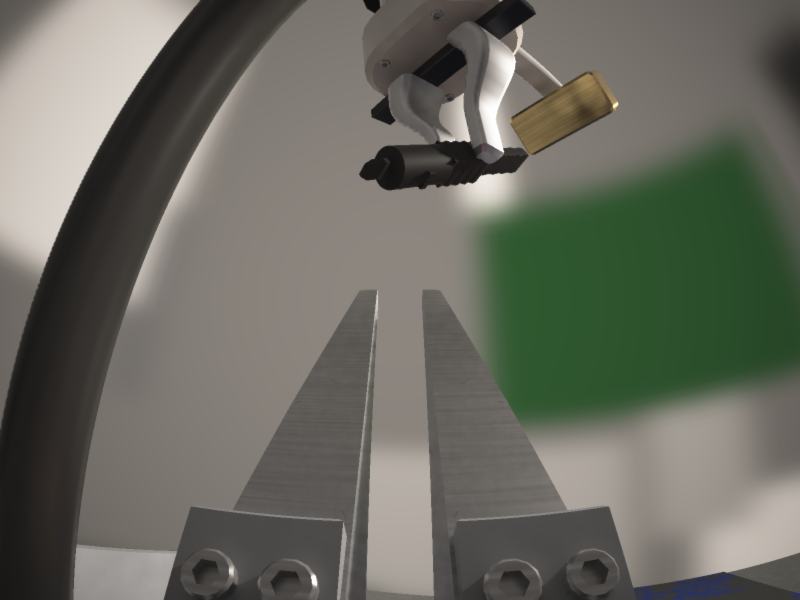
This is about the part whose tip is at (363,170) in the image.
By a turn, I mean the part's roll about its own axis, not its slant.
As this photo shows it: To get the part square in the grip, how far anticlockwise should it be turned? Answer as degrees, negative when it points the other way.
-20

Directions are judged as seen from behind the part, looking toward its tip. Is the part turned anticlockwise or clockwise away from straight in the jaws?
Clockwise

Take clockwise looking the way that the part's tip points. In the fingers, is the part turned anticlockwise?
No
